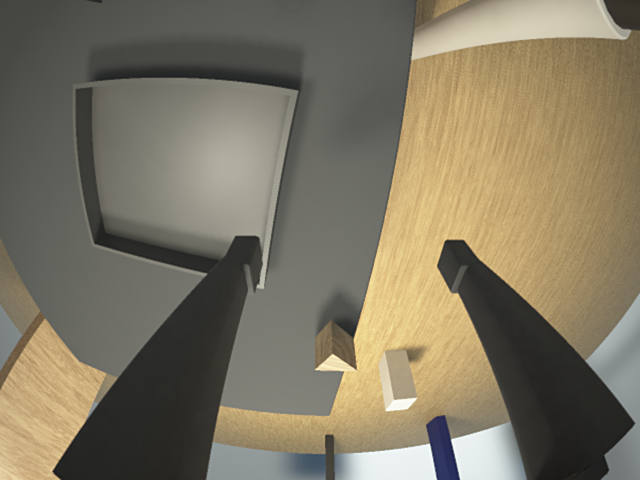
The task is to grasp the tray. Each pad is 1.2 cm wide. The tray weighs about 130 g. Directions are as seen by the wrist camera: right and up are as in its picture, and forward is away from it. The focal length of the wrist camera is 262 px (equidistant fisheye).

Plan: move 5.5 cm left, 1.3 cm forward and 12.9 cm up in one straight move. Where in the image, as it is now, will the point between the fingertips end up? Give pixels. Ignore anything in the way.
[250, 28]

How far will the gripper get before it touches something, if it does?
All the way
